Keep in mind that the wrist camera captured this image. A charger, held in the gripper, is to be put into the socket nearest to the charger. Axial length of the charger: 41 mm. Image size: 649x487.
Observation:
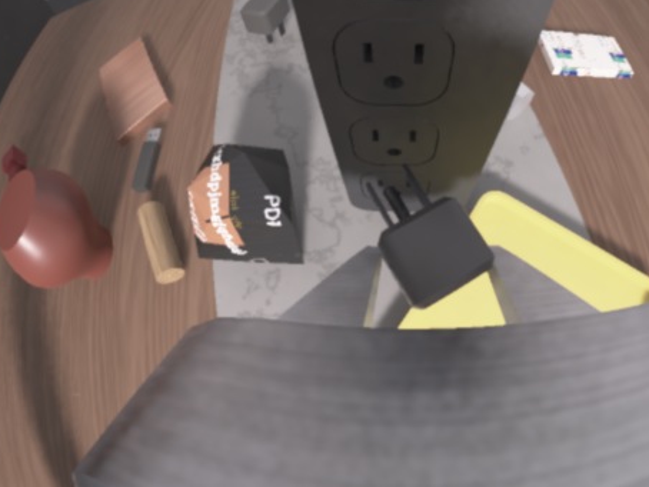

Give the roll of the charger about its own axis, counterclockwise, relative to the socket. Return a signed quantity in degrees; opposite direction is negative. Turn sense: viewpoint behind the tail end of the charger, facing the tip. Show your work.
Across its tip, its midline runs from (368, 192) to (405, 173)
Matched to the socket, that would run from (367, 192) to (405, 173)
So it's rolled about 2° counterclockwise
Answer: +2
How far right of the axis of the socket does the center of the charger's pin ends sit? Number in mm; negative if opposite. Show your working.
Tip at (387, 182), socket at (394, 143)
Gap along the axis ≈ 15.0 mm
Pushed straight in, it lands at (388, 143)
Its miss has a component of 5.6 px left
Scale that way ≈ 2.86 px/mm
Offset = 5.6 / 2.86 = 2.0 mm
Answer: -2.0
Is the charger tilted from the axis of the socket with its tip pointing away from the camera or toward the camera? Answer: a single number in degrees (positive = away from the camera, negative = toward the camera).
-1
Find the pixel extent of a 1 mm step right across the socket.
2.9
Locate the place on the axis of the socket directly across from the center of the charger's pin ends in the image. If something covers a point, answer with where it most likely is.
(393, 182)
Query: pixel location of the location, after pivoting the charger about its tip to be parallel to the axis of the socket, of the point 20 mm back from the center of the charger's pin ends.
(385, 241)
